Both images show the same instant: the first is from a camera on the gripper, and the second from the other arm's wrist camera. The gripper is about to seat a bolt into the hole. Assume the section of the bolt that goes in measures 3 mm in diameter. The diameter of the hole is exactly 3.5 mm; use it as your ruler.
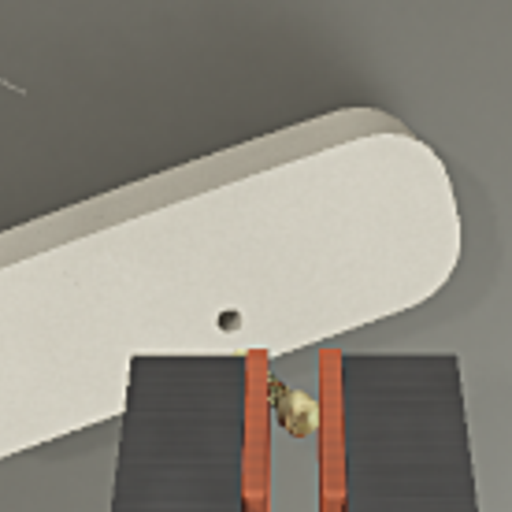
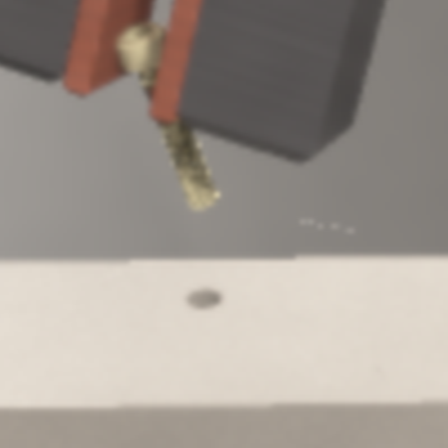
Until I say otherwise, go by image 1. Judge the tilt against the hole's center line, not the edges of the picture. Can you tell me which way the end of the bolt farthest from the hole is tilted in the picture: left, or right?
Right

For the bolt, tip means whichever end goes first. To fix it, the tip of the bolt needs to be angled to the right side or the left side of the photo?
It needs to be angled to the right side.

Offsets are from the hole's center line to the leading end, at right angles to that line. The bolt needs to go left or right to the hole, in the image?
Right

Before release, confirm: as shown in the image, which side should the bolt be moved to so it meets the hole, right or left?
Right

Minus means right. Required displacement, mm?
-0.8 mm
